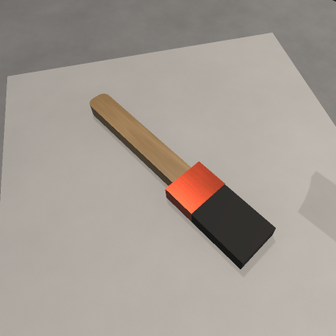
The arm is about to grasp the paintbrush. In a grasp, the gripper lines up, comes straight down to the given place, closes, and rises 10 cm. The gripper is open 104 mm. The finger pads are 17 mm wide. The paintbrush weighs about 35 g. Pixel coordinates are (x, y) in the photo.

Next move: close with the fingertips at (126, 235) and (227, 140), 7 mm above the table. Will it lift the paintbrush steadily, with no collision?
Yes
